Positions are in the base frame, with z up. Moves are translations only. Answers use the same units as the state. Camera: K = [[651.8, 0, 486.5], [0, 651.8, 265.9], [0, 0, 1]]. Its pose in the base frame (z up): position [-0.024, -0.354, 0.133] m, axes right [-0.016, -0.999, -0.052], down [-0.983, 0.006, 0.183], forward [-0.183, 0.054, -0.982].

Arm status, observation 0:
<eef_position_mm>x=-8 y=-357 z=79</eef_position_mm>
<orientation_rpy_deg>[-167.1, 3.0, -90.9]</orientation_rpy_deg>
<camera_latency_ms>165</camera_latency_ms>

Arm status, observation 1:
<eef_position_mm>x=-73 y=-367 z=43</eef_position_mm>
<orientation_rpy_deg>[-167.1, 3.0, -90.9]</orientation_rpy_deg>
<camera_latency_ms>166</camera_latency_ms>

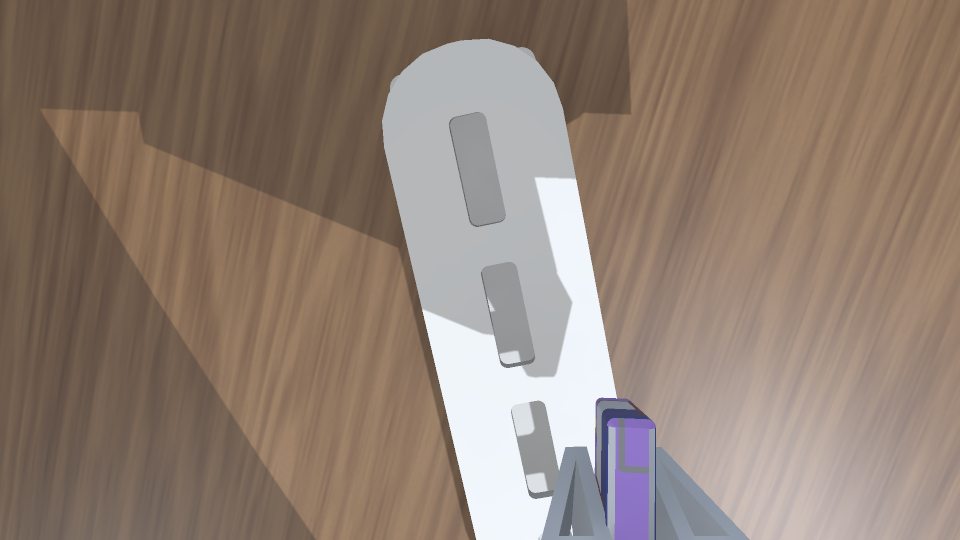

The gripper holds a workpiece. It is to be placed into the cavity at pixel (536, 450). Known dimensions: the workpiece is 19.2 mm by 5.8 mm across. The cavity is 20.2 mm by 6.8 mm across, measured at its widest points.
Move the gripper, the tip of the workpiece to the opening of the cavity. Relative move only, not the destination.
x=-9 y=12 z=-20

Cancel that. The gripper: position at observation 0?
x=-8 y=-357 z=79
